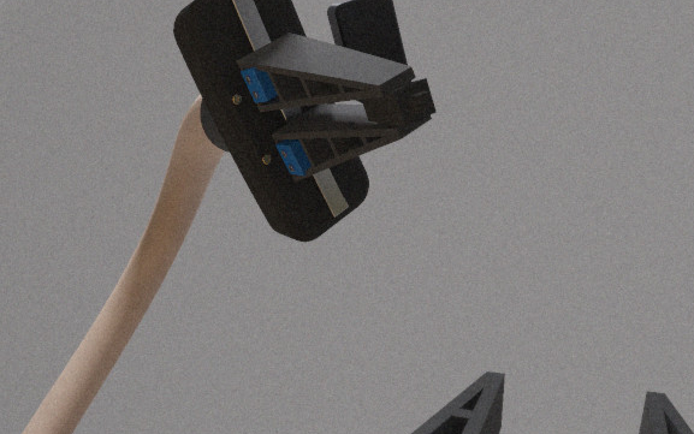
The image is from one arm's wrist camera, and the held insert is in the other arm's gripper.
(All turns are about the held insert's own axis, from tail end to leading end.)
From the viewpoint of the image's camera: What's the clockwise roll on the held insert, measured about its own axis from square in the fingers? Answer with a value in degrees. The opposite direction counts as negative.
+6.8

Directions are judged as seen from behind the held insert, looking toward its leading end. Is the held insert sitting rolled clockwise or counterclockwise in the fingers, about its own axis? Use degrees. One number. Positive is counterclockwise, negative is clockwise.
+6.8

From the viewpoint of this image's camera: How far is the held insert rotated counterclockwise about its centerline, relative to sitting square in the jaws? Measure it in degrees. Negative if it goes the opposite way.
-6.8
